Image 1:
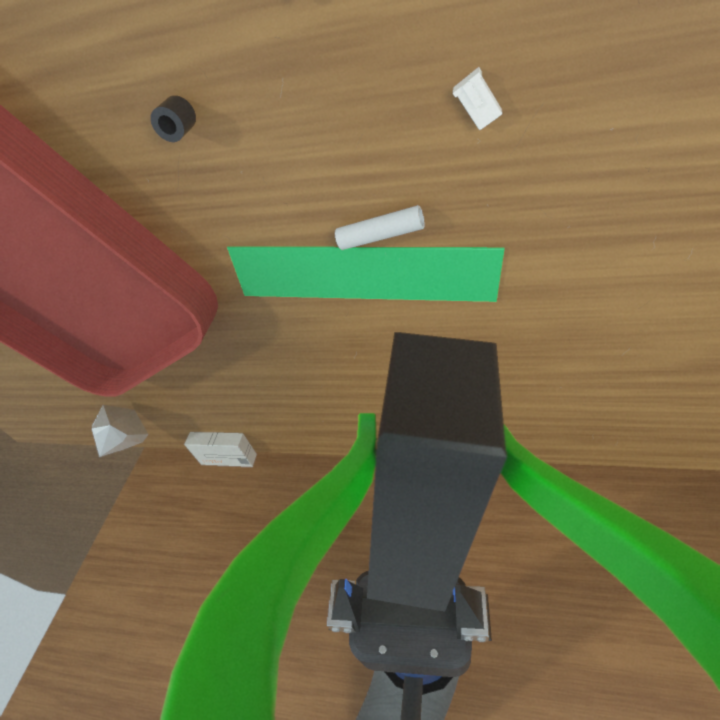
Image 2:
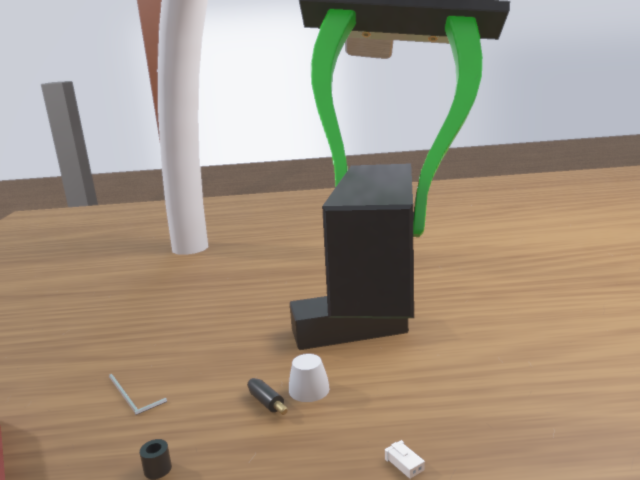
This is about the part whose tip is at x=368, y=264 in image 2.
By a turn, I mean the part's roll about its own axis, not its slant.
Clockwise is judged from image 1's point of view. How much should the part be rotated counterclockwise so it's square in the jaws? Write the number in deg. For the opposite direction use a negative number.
7
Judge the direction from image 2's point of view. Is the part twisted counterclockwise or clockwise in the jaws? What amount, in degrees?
7° counterclockwise
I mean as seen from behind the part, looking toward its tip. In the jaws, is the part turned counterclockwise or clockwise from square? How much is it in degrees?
7° clockwise
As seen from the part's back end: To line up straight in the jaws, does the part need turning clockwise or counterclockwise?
counterclockwise
